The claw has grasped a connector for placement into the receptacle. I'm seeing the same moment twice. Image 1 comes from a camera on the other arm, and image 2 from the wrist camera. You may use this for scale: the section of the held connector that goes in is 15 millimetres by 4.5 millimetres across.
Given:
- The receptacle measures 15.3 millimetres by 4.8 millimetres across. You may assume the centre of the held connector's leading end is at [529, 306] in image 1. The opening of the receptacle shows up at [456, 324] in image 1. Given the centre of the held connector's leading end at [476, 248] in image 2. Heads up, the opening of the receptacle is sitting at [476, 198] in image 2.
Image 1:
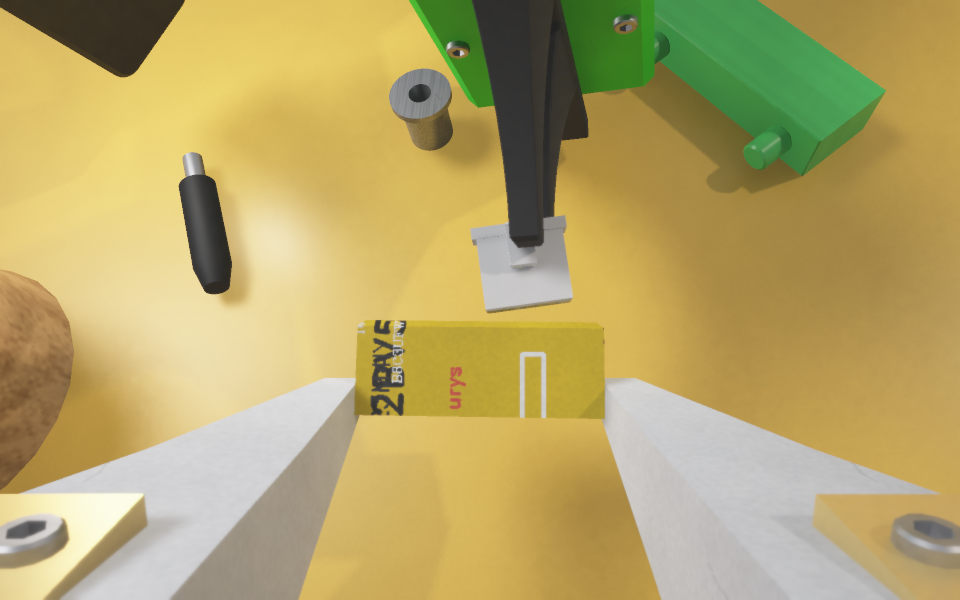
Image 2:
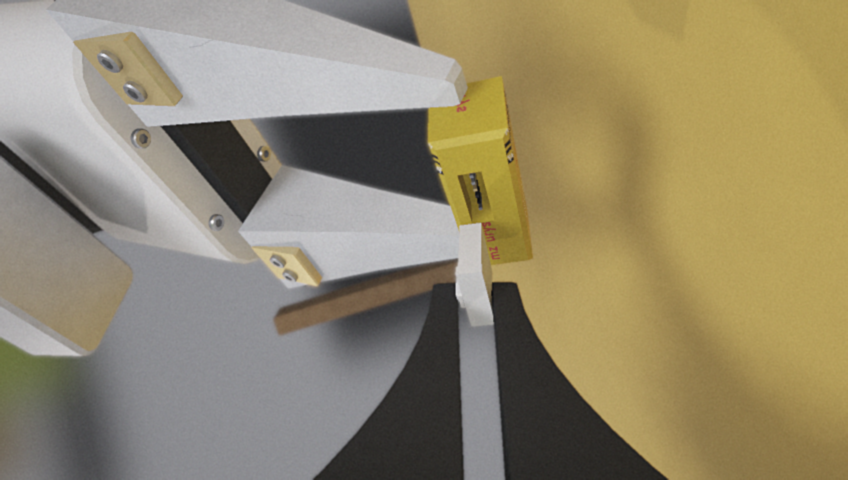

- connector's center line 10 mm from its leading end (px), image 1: [521, 250]
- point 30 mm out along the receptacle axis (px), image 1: [459, 161]
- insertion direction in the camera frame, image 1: [-0.01, 0.99, -0.15]
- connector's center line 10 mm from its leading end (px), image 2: [476, 283]
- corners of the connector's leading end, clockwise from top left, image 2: [459, 224], [481, 222], [492, 270], [472, 272]
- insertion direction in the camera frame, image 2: [0.01, -0.79, 0.61]
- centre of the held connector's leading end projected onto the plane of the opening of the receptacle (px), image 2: [476, 237]
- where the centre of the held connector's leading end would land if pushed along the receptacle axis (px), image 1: [529, 323]

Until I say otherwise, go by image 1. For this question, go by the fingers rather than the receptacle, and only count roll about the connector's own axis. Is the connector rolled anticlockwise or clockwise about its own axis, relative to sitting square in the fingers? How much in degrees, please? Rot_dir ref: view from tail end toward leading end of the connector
11.0° anticlockwise

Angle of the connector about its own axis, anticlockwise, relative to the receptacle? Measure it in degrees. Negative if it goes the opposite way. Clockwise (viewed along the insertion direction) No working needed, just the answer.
-0.7

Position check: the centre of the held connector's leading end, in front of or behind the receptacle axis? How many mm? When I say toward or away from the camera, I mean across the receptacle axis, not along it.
3 mm in front

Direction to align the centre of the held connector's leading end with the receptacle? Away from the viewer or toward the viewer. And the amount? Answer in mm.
3 mm away

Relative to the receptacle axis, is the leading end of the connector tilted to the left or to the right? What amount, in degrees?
8.4° right

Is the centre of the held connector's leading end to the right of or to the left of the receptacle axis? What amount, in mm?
13 mm right

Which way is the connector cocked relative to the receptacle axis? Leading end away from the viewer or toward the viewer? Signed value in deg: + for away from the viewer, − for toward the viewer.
1.1
